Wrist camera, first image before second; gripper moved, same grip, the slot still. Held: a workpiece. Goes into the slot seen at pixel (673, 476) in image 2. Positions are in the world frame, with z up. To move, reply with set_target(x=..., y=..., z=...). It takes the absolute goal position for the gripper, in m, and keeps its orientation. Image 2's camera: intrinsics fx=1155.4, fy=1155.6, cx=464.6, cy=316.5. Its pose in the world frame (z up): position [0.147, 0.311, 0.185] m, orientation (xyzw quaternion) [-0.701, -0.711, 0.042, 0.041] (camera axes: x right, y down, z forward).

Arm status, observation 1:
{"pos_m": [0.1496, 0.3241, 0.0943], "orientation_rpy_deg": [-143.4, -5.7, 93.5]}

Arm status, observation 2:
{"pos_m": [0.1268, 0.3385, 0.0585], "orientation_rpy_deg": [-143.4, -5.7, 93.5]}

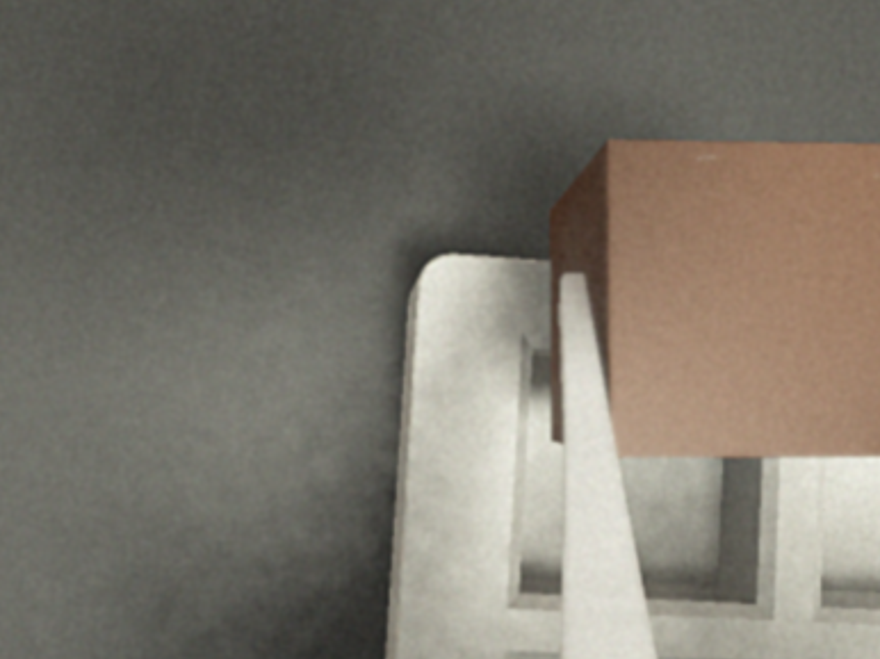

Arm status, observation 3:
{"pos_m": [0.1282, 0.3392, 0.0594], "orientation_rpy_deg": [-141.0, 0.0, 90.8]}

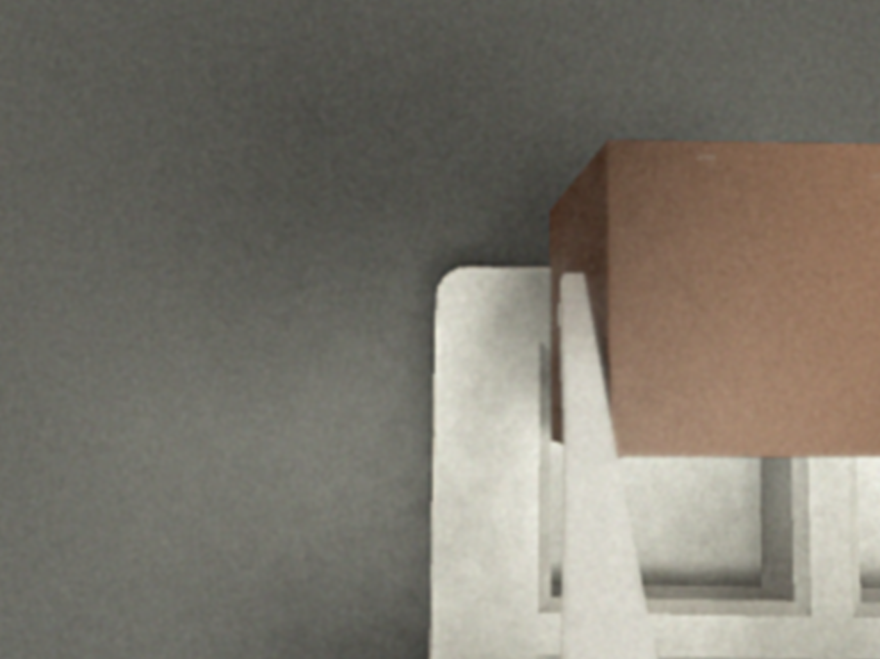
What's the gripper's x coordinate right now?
0.1282 m
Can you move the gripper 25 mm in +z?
set_target(x=0.1282, y=0.3392, z=0.0844)
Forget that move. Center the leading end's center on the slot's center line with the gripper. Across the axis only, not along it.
set_target(x=0.1482, y=0.3414, z=0.0594)
